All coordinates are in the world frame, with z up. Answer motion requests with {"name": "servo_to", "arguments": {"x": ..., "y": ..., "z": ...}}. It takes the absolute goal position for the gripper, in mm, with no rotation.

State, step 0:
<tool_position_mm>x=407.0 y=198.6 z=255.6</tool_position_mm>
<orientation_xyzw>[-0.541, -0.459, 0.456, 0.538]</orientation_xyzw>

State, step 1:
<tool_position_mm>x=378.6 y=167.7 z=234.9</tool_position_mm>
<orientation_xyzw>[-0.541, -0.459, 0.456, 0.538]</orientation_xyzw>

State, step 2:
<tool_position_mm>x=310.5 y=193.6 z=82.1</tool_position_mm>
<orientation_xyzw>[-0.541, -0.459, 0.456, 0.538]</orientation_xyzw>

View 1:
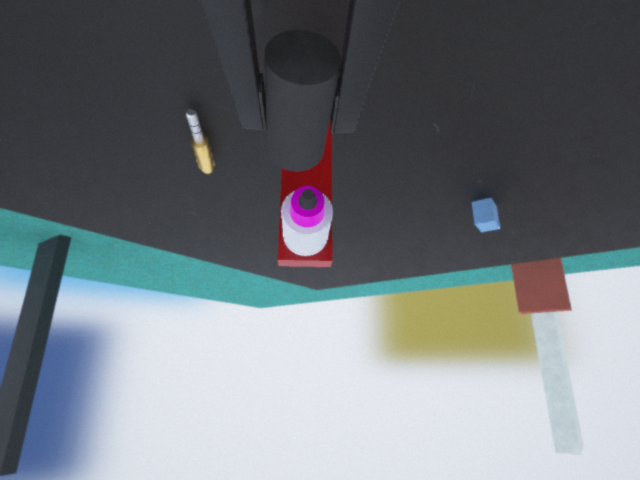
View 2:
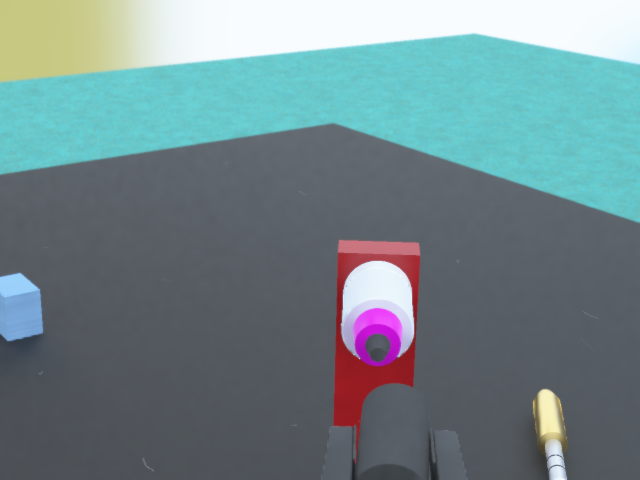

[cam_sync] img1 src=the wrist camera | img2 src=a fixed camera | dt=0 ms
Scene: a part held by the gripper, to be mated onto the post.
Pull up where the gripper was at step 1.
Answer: x=378.6 y=167.7 z=234.9
